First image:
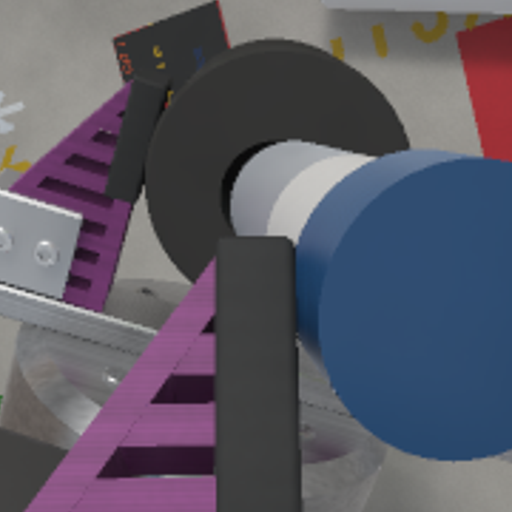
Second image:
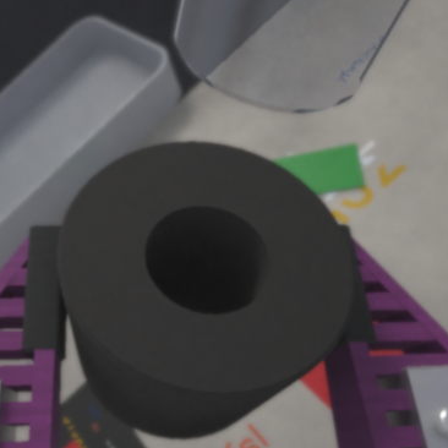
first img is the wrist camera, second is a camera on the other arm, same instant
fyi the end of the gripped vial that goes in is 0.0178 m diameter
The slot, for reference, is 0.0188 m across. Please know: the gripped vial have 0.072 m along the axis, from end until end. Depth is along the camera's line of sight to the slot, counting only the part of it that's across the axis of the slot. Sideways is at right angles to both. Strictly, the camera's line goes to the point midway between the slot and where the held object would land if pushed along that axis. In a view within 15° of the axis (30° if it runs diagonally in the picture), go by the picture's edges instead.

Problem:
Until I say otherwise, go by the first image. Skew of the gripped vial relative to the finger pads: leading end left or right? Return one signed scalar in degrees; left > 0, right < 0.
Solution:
7

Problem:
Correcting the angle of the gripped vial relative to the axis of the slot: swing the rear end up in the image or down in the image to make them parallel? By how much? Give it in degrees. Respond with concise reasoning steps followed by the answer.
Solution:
Leading end at [293, 206]
50 mm back along its center line: [387, 263]
If it were straight, that would be at [315, 313]
The difference has a component of 45.9 px up in the image
At about 10.67 px/mm, that's 45.9 / 10.67 = 4.3 mm
Its rear end leans asin(4.3 / 50) = 5° that way, so its leading end points down in the image
Answer: down, 5°

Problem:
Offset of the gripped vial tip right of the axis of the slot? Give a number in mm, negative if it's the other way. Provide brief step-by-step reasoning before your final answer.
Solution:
Leading end at [293, 206], slot at [276, 197]
Gap along the axis ≈ 28.1 mm
Pushed straight in, it lands at [287, 173]
Its miss has a component of 10.8 px right
Scale that way ≈ 6.01 px/mm
Offset = 10.8 / 6.01 = 1.8 mm
Answer: 1.8

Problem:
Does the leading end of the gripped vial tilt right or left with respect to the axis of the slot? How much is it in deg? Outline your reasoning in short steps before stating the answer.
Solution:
Leading end at [293, 206]
50 mm back along its center line: [387, 263]
If it were straight, that would be at [315, 313]
The difference has a component of 72.5 px right
At about 11.04 px/mm, that's 72.5 / 11.04 = 6.6 mm
Its rear end leans asin(6.6 / 50) = 8° that way, so its leading end points left
Answer: left, 8°

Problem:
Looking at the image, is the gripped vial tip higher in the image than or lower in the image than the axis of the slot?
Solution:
higher

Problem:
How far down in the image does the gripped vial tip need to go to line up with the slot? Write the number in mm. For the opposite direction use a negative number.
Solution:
4.0
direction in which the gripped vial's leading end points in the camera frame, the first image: [-0.19, -0.23, 0.95]
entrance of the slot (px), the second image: [207, 256]
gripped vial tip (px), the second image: [263, 63]
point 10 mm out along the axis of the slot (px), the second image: [222, 215]
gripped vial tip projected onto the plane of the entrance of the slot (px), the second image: [207, 231]

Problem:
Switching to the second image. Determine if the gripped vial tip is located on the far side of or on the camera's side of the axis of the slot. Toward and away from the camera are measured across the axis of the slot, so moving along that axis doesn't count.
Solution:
far side

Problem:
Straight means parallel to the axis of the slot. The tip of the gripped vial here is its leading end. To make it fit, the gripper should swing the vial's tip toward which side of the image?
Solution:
Right

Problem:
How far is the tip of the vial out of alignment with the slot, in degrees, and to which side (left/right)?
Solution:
2 degrees, left

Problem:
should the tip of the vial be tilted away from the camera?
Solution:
yes

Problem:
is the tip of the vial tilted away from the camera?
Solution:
no

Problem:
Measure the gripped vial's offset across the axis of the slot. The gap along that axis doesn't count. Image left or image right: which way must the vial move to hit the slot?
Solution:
Image right

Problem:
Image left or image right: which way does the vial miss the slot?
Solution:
Image left
